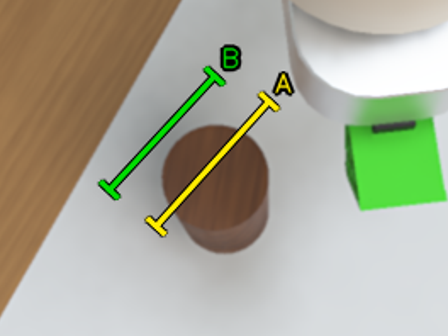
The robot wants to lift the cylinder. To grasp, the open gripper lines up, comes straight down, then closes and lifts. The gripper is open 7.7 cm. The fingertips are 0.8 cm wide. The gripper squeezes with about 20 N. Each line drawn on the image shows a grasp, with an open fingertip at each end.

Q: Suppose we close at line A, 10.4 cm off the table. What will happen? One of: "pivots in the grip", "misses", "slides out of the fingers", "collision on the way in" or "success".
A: misses
